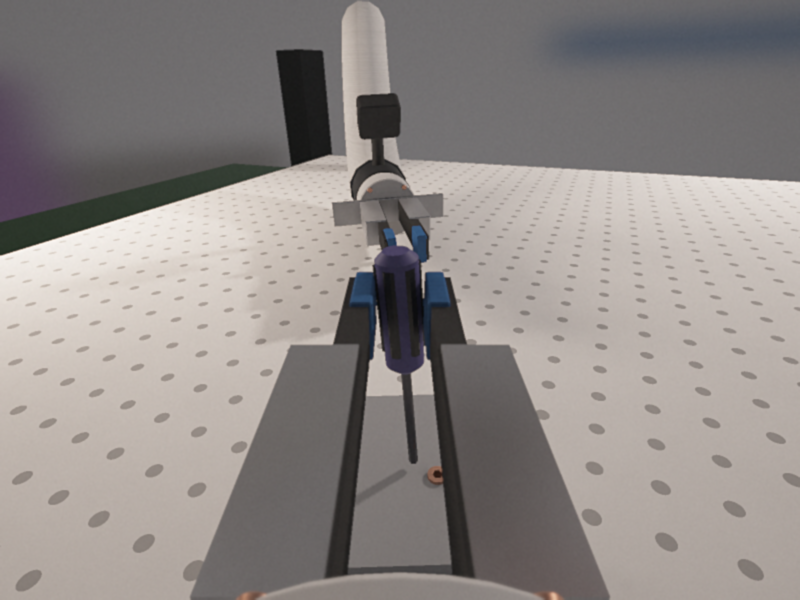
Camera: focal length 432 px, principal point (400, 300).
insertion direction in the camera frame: [0.02, 0.88, 0.47]

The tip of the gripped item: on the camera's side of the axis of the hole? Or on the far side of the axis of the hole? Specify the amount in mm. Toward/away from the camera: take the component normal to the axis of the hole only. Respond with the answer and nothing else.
far side, 5.4 mm

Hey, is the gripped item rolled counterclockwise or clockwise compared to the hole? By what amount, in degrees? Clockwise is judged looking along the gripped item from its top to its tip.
Hard to tell from this view: somewhere between 27 degrees clockwise and 3 degrees counterclockwise. A closer look or another angle would help.
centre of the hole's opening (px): (437, 473)

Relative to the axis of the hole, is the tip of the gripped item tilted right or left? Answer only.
right
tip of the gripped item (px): (413, 461)
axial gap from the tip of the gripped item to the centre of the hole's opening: 1.6 mm

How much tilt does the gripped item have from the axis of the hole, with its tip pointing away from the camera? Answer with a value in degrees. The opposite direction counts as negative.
0
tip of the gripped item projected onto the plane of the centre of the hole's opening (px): (413, 463)
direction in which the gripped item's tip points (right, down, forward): [0.07, 0.88, 0.47]
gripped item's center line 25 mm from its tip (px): (410, 420)
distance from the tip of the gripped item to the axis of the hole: 12.3 mm
